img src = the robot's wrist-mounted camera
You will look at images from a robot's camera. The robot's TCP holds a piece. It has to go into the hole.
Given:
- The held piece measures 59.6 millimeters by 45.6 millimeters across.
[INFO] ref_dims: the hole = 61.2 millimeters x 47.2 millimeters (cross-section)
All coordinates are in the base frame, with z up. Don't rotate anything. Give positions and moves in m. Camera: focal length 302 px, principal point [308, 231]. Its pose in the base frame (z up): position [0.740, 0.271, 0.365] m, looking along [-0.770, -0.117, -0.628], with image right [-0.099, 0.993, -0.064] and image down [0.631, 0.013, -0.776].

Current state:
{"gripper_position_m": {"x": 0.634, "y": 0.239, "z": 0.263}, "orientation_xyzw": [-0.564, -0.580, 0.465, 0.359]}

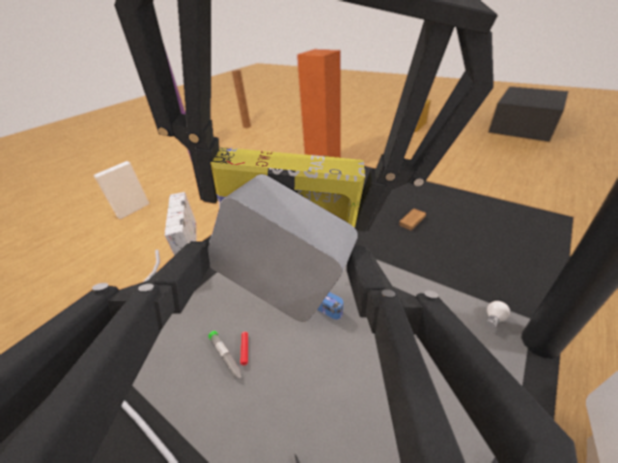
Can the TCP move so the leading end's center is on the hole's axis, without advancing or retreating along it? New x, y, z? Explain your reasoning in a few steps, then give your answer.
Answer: Now at {"x": 0.634, "y": 0.239, "z": 0.263}
Move by {"x": 0.000, "y": -0.001, "z": -0.008}
x: 0.634 + 0.000 = 0.634
y: 0.239 - 0.001 = 0.238
z: 0.263 - 0.008 = 0.255
Answer: {"x": 0.634, "y": 0.238, "z": 0.255}

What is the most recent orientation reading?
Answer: [-0.564, -0.580, 0.465, 0.359]
